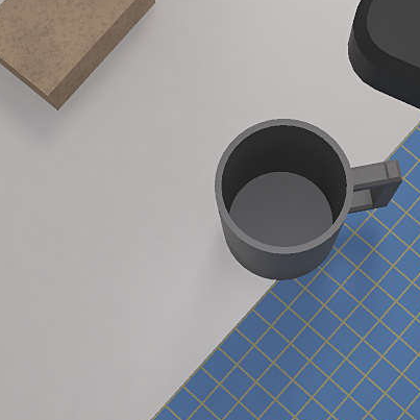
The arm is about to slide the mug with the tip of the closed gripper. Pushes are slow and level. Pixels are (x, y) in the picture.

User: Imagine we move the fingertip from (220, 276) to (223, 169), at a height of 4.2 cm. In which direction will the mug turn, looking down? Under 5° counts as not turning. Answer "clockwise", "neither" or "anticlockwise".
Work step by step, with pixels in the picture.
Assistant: In the picture, it goes mostly up.
The center of mass is at (292, 206).
The push's line passes left of the center of mass.
Pushing up, left of the center of mass, turns it clockwise.
Answer: clockwise
